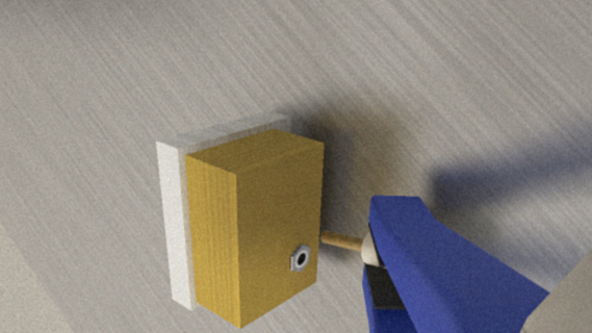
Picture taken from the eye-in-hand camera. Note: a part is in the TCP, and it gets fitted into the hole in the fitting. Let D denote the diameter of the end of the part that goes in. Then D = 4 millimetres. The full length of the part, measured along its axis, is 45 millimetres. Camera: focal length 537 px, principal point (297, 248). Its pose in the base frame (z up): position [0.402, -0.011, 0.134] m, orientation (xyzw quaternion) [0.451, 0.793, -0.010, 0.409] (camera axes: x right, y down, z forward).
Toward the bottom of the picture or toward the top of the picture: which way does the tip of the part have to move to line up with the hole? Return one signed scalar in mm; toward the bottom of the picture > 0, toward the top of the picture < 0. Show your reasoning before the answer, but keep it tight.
Tip at (323, 236), hole at (301, 258)
Gap along the axis ≈ 5.6 mm
Pushed straight in, it lands at (310, 230)
Its miss has a component of 29.4 px toward the top of the picture
Scale that way ≈ 3.1 px/mm
Offset = 29.4 / 3.1 = 9.5 mm
So: 9.5

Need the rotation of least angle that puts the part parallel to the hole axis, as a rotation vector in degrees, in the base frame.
[0, 0, -10]

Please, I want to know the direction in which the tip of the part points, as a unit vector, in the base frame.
[0.46, -0.89, 0.00]

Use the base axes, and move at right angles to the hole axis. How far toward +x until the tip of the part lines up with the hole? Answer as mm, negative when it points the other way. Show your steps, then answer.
Move toward the bottom of the picture ≈ 9.5 mm, along [0.77, 0.25, 0.58]
Move away from the viewer ≈ 2.1 mm, along [0.55, 0.18, -0.81]
x: 9.5 × 0.77 + 2.1 × 0.55 = 8.5 mm
So: 8.5

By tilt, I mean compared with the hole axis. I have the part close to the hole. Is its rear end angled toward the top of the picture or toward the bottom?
Top

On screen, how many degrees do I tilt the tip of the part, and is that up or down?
8°, up

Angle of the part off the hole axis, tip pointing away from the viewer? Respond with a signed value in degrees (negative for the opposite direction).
6

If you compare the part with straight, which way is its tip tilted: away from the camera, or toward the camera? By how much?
Away from the camera, 6 degrees

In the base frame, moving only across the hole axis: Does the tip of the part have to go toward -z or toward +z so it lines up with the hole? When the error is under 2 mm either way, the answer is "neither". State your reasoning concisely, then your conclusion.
Move toward the bottom of the picture ≈ 9.5 mm, along [0.77, 0.25, 0.58]
Move away from the viewer ≈ 2.1 mm, along [0.55, 0.18, -0.81]
z: 9.5 × 0.58 + 2.1 × -0.81 = 3.8 mm
So: +z

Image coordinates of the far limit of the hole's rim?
(304, 260)

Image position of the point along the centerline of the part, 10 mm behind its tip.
(349, 242)

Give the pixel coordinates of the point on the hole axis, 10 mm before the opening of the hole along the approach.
(325, 270)

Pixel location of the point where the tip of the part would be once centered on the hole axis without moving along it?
(314, 265)

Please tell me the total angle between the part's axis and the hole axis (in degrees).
10°
